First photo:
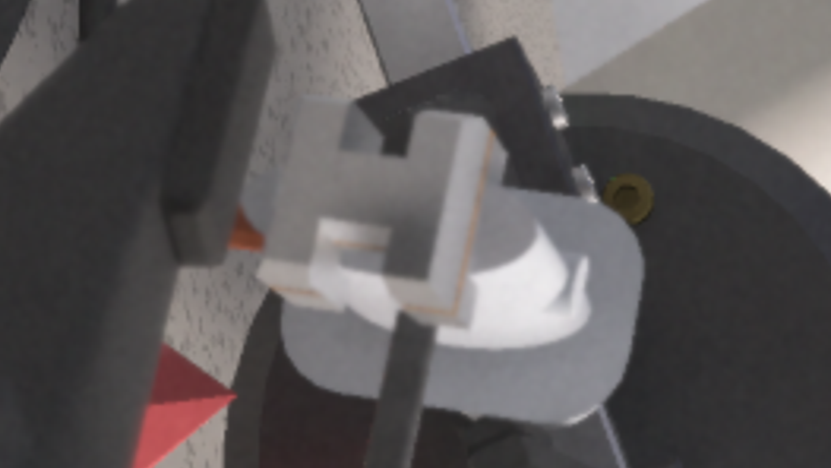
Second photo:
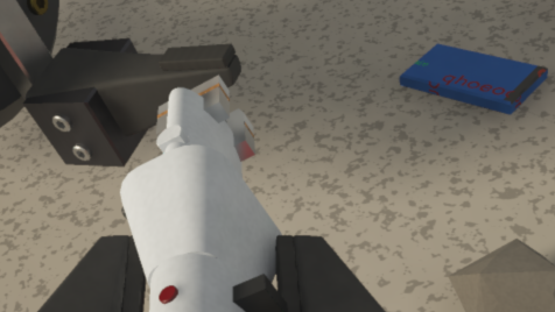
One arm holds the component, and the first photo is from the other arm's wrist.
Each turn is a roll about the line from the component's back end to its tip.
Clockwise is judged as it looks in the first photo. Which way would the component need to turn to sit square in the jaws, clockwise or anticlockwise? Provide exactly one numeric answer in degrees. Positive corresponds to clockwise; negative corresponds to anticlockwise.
-31
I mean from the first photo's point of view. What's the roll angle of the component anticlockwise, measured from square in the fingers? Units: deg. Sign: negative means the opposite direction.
-31
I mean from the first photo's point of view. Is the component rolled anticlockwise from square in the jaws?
no
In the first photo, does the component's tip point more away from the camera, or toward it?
toward
